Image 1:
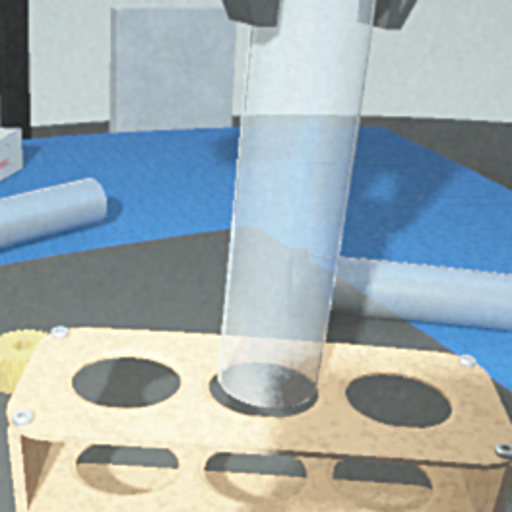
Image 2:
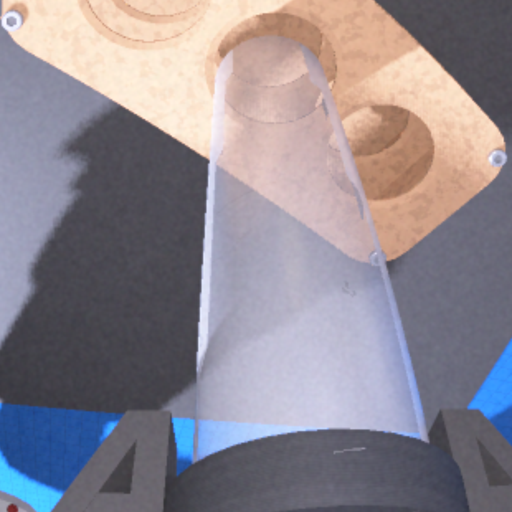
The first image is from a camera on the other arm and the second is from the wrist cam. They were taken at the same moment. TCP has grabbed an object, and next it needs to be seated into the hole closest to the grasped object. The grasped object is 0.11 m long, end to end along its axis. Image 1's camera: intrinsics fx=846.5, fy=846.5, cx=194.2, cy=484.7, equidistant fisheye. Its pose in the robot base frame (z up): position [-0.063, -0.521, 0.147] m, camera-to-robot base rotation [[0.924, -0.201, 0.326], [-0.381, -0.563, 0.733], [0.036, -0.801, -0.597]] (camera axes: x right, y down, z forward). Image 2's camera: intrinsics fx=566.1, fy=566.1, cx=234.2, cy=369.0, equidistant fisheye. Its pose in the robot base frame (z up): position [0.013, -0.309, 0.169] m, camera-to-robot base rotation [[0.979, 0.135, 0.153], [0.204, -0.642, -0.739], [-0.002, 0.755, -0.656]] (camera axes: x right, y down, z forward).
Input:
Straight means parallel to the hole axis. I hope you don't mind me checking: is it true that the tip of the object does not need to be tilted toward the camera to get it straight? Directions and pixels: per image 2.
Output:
Yes
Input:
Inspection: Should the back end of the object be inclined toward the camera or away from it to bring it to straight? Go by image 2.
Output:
The back end should be inclined 2.8° toward the camera.
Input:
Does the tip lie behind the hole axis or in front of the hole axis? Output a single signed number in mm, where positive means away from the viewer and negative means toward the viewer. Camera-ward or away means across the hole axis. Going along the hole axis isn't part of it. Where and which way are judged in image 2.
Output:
+2.3
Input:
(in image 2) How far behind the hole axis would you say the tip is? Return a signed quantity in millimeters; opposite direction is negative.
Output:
+2.3
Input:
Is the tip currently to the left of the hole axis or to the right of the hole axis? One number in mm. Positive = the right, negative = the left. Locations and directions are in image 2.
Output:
-1.8
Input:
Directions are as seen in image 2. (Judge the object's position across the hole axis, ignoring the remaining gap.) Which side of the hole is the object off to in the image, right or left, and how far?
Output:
Left, 1.8 mm
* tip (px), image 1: (267, 383)
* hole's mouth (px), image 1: (264, 385)
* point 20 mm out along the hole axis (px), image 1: (270, 317)
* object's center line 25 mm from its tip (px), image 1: (278, 296)
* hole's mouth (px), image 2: (275, 71)
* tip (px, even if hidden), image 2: (270, 84)
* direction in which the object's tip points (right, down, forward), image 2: [0.00, -0.79, 0.62]
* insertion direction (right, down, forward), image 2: [0.00, -0.75, 0.66]
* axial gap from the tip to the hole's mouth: 2.5 mm
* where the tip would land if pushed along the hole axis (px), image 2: (269, 80)
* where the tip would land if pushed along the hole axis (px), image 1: (266, 391)
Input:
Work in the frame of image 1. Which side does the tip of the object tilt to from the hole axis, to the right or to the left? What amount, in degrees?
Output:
1.9° left
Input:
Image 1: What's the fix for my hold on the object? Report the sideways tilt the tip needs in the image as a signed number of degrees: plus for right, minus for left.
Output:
1.9°
